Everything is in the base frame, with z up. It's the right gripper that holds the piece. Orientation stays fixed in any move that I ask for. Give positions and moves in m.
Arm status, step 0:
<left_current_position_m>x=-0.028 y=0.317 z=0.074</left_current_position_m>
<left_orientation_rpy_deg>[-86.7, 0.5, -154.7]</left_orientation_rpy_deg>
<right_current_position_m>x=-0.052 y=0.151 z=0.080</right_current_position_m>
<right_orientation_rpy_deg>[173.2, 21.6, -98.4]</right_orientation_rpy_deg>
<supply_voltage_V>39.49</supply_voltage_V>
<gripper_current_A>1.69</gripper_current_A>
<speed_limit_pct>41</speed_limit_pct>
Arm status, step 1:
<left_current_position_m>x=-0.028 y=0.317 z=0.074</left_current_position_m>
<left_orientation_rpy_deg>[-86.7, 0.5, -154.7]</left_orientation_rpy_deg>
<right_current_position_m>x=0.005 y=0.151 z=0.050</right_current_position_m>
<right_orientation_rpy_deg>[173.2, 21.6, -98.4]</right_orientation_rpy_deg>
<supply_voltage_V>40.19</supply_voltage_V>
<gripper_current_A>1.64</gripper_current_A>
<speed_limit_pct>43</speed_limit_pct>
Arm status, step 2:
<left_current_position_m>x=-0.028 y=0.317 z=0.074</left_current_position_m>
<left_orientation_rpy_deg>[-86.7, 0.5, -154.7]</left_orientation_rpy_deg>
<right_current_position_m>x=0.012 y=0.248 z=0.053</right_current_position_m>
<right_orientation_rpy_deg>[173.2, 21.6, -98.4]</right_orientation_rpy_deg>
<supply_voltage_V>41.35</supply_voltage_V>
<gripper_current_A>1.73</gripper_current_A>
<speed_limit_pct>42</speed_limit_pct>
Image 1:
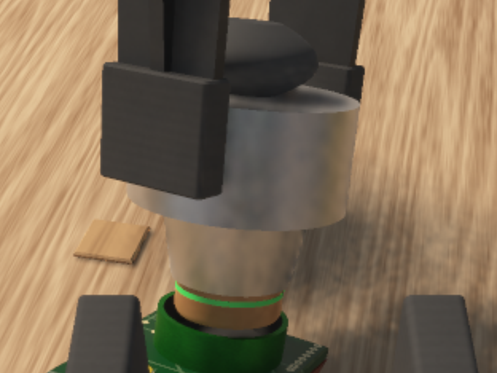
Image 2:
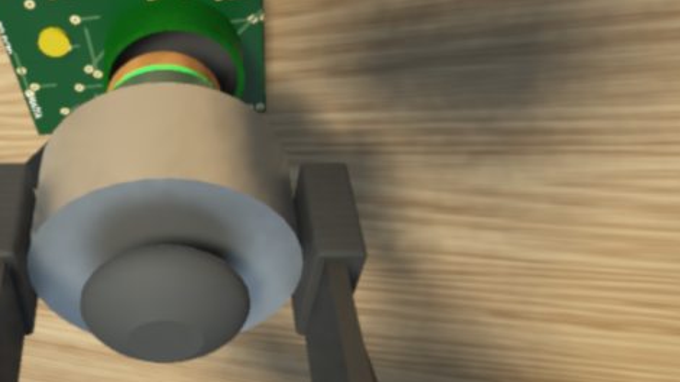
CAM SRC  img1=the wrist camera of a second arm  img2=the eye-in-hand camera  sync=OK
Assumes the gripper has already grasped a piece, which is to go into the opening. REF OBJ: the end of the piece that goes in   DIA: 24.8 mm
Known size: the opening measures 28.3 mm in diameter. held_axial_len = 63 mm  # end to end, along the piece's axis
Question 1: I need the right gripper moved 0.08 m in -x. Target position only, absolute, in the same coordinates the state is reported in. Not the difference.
x=-0.068 y=0.248 z=0.053
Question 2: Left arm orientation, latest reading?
[-86.7, 0.5, -154.7]
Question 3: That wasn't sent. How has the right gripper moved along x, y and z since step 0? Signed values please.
x=0.064 y=0.097 z=-0.027
